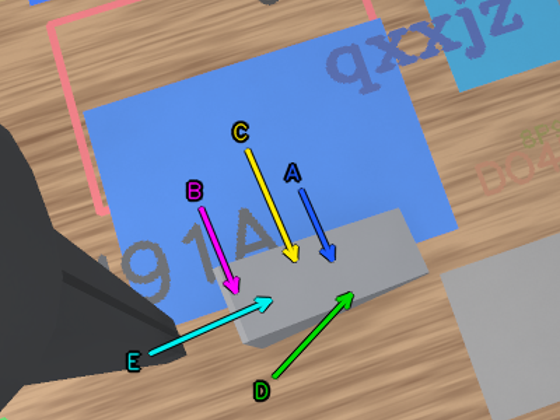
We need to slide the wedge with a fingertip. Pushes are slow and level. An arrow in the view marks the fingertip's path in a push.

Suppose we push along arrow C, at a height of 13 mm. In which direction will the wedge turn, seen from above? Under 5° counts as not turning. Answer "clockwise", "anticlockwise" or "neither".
neither
